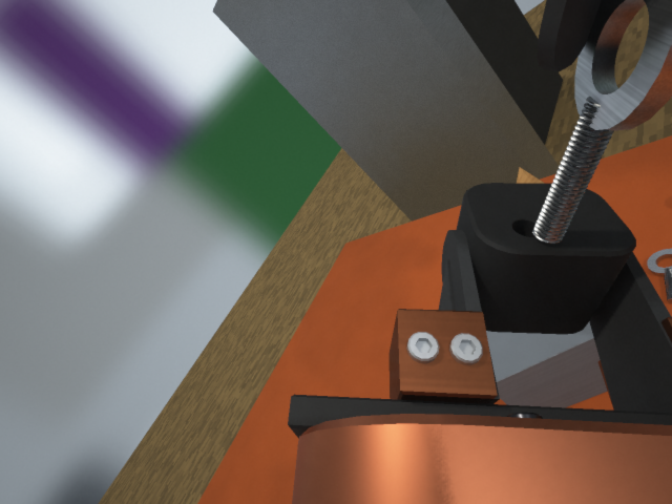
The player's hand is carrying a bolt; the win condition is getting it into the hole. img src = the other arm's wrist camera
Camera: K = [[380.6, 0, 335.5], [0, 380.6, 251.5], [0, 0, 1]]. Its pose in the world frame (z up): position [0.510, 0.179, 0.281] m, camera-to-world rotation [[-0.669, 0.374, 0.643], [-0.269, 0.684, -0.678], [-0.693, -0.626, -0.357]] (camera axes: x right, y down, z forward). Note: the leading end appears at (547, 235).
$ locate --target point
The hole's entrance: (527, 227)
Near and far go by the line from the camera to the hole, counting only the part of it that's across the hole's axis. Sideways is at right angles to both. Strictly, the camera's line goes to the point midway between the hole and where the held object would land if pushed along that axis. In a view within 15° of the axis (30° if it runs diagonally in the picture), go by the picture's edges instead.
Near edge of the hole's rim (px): (524, 235)
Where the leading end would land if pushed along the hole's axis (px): (545, 238)
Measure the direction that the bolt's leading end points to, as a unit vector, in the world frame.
[0.69, 0.06, -0.72]
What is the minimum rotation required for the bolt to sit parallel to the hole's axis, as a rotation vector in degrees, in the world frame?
[0, 1, 0]
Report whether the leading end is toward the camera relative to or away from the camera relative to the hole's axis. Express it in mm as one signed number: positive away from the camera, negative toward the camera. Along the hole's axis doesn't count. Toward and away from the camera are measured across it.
-2.2
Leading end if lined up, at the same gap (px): (529, 224)
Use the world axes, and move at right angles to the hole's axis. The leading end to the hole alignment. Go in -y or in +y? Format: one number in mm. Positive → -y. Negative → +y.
3.3
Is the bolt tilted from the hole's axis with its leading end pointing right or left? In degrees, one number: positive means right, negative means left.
-1
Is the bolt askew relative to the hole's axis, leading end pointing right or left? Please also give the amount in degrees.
1° left
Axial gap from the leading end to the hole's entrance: 1.0 mm
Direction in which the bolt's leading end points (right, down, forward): [0.02, 0.75, 0.66]
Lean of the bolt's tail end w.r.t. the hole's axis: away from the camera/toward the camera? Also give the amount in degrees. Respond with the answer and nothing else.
0°
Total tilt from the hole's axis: 1°
